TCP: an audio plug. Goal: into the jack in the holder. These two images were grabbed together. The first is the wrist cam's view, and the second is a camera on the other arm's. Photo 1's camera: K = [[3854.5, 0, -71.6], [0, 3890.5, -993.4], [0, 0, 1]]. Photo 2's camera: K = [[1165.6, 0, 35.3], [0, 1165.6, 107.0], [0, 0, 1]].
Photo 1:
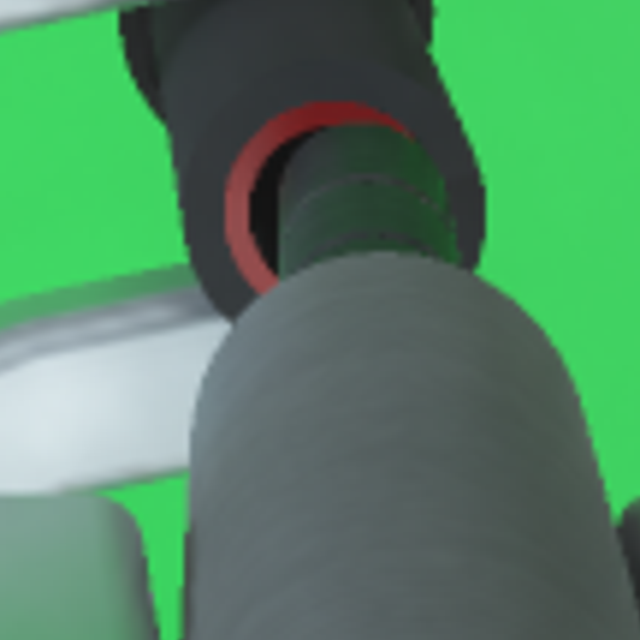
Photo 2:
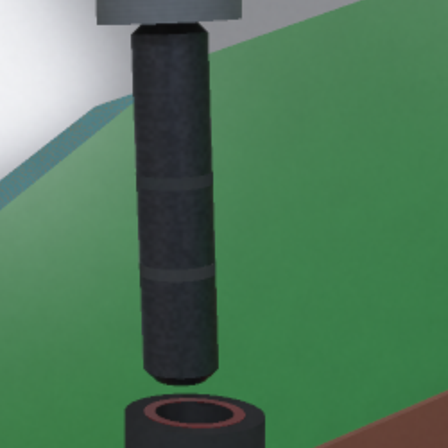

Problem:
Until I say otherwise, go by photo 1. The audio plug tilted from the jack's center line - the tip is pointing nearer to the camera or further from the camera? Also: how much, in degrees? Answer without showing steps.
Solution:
further, 3°
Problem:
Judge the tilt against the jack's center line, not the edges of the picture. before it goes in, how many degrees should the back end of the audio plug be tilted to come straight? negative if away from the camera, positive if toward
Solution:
-3°
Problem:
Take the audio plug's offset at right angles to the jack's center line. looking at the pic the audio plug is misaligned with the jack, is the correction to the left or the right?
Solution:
to the left
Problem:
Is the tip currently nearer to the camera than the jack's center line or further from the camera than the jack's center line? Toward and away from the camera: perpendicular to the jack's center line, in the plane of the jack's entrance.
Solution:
nearer
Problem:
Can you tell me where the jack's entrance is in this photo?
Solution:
[334, 212]
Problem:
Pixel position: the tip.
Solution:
[361, 201]
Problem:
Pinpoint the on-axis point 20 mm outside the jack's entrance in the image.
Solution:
[385, 387]
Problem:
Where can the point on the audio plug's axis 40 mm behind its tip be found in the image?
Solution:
[401, 573]
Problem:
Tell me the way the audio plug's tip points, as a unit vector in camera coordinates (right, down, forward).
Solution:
[0.08, 0.06, 0.99]
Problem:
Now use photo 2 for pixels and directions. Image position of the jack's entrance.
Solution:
[194, 412]
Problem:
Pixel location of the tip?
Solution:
[181, 377]
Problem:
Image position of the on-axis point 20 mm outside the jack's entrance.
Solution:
[195, 174]
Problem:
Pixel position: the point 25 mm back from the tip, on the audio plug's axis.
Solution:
[171, 82]
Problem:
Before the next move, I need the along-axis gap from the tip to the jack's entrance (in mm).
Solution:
2.7 mm
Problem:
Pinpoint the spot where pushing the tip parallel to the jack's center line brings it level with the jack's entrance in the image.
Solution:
[181, 409]
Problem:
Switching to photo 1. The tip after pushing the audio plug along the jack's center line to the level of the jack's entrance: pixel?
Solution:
[355, 181]
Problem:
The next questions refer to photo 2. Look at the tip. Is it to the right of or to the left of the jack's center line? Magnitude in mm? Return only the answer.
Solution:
left, 1.1 mm
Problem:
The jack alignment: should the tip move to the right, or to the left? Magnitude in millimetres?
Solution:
right, 1.1 mm
